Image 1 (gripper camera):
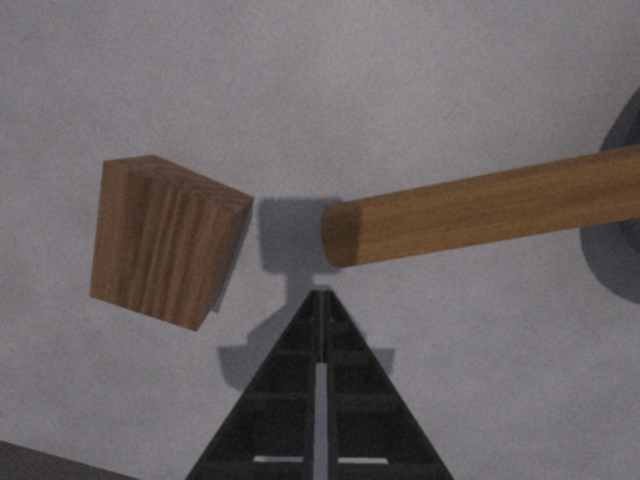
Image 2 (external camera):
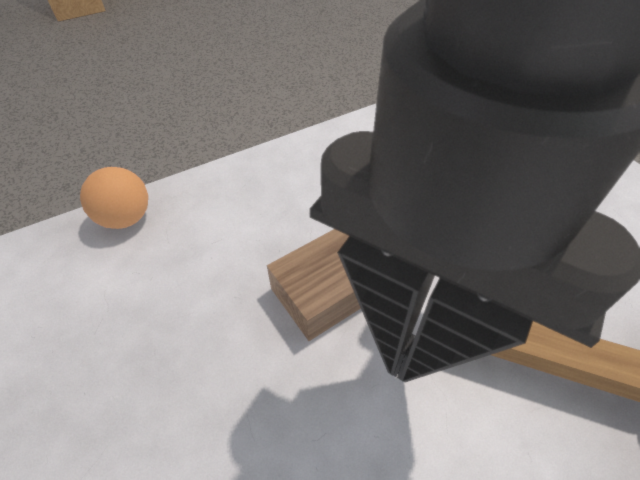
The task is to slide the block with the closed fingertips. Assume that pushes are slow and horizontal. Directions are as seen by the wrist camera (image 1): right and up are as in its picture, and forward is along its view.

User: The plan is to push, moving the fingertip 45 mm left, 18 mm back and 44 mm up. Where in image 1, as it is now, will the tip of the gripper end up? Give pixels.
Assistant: [212, 204]

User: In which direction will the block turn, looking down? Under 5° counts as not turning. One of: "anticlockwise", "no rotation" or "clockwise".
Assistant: anticlockwise

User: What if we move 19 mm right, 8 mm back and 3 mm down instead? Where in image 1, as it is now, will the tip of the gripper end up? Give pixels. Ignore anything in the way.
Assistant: [363, 311]

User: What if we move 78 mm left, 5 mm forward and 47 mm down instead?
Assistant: [165, 391]

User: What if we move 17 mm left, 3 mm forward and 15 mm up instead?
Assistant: [287, 270]
